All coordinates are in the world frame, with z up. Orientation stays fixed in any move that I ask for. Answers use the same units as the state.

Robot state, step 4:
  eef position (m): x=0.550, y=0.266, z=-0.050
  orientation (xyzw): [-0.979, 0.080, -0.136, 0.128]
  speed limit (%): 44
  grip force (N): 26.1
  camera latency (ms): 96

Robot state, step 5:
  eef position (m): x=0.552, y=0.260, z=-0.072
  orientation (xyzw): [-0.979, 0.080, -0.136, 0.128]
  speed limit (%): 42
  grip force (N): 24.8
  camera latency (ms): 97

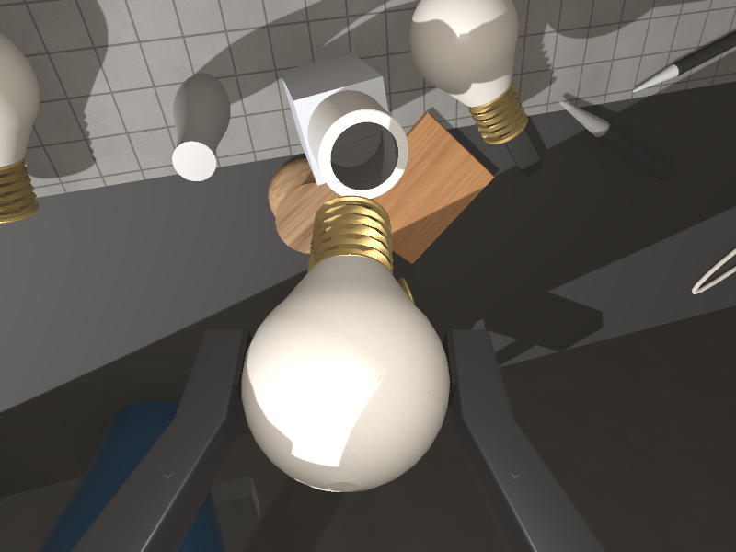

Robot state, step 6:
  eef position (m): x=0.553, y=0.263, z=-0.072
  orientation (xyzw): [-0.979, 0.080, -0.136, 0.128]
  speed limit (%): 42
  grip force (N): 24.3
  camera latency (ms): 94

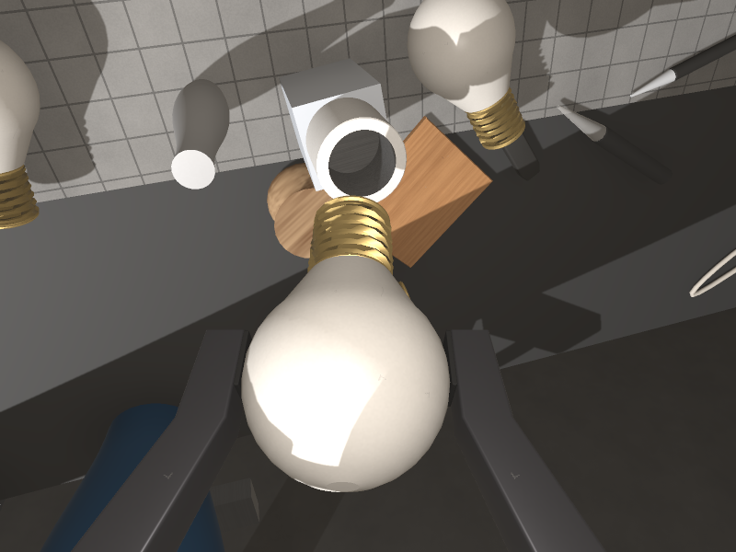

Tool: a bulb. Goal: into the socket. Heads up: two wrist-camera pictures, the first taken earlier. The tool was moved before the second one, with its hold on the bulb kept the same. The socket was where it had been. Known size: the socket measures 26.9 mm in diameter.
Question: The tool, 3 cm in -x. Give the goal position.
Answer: x=0.523, y=0.263, z=-0.072

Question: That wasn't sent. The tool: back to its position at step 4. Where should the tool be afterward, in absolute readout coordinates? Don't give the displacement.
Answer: x=0.550, y=0.266, z=-0.050
